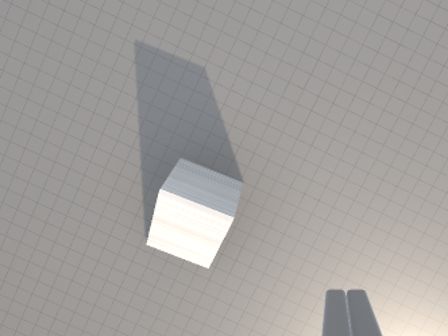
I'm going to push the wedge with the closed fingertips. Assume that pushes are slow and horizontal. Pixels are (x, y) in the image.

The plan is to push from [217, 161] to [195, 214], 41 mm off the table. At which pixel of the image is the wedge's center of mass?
[194, 212]

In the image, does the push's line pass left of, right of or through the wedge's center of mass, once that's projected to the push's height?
Through it

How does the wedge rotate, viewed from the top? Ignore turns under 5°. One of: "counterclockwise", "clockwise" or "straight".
straight
